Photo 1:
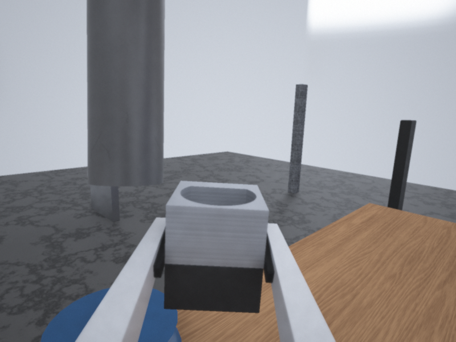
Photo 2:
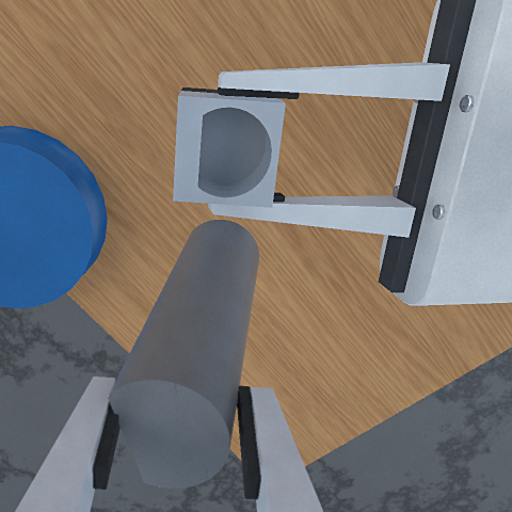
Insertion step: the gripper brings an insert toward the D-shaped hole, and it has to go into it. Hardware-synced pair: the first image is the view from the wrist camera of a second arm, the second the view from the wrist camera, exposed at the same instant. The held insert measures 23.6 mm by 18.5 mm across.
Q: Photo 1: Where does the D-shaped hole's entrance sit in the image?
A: (218, 193)

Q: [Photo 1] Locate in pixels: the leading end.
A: (127, 182)

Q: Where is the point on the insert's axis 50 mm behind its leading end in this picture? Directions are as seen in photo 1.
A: (127, 27)

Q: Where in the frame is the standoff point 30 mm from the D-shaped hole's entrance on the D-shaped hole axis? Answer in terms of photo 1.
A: (223, 102)

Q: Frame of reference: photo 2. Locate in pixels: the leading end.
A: (220, 256)

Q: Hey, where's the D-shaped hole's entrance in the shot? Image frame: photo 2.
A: (227, 154)

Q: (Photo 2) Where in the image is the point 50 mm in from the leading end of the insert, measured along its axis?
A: (193, 339)

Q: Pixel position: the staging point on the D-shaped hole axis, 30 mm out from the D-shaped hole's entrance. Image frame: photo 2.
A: (231, 177)

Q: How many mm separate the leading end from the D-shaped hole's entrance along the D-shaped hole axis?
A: 2 mm

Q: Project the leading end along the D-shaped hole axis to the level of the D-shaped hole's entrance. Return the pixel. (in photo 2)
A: (220, 253)

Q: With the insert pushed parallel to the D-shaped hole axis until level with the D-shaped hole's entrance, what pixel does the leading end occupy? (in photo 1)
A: (127, 189)

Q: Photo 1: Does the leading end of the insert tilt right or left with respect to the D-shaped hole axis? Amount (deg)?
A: Right, 1°

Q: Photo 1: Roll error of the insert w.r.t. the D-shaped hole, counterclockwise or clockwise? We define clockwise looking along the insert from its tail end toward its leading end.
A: Counterclockwise

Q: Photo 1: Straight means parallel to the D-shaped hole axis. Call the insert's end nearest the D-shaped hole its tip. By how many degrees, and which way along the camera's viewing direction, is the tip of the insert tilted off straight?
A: 9° toward the camera

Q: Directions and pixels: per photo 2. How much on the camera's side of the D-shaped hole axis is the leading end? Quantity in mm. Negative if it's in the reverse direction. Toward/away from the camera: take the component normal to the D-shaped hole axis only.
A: -30

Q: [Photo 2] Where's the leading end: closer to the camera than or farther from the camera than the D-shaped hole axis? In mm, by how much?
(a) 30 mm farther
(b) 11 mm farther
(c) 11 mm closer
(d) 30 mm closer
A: a
